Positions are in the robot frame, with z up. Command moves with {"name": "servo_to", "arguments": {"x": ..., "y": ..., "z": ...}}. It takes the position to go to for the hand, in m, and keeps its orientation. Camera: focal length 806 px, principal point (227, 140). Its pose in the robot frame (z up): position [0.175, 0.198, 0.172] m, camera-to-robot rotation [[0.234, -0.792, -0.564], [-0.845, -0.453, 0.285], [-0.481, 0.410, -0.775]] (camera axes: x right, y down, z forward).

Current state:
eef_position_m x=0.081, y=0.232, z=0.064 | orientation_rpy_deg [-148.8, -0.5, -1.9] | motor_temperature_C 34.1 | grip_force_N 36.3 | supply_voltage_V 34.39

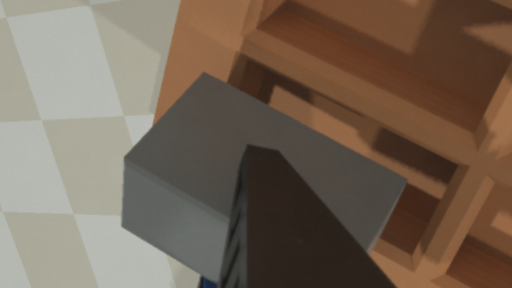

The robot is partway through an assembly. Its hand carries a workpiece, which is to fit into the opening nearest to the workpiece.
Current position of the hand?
x=0.081, y=0.232, z=0.064

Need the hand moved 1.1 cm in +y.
{"name": "servo_to", "arguments": {"x": 0.081, "y": 0.243, "z": 0.064}}

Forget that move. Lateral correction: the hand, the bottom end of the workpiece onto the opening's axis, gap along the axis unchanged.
{"name": "servo_to", "arguments": {"x": 0.080, "y": 0.227, "z": 0.064}}
